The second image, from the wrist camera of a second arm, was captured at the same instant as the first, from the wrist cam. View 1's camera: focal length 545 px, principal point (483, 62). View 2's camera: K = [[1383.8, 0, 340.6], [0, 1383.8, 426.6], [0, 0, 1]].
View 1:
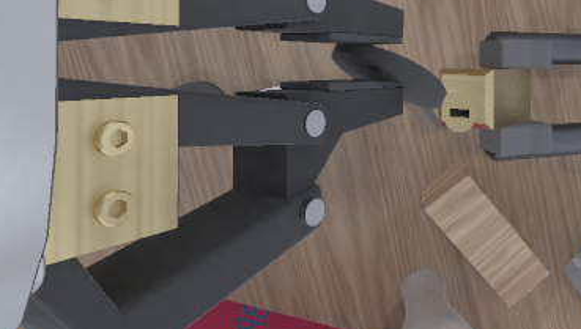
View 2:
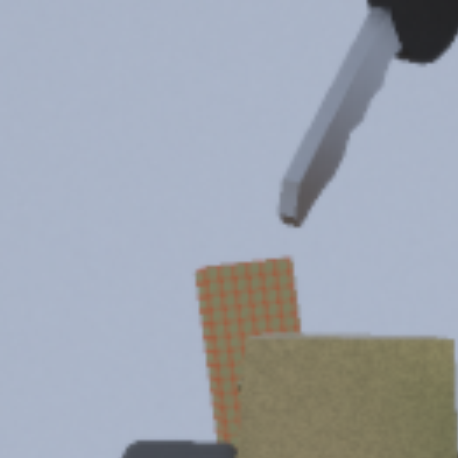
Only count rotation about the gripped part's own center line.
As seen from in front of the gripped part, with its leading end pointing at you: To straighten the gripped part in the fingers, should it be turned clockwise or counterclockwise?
clockwise
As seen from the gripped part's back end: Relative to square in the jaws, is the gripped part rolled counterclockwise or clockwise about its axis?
clockwise
